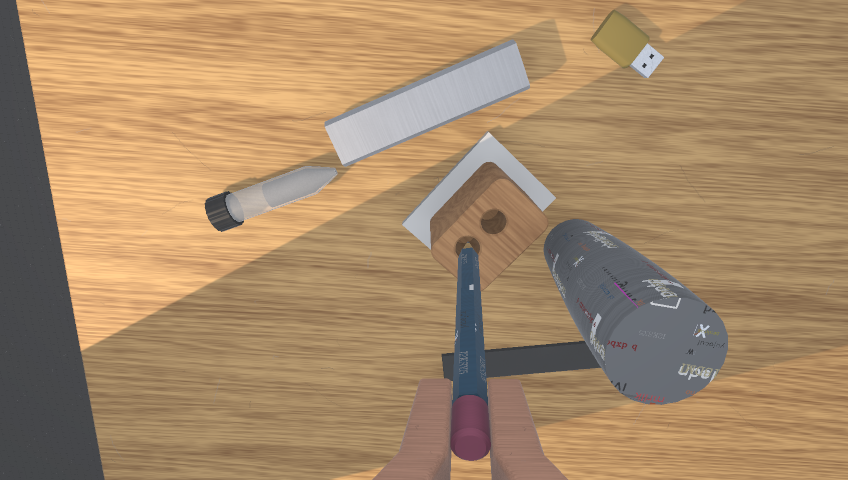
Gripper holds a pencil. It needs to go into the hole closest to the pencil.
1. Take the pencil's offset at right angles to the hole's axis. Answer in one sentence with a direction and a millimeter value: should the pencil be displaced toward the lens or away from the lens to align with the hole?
It should be displaced 5 mm away from the lens.
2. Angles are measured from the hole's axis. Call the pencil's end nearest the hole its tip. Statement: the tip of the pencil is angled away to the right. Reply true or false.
true
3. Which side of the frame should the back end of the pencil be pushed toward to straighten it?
Right
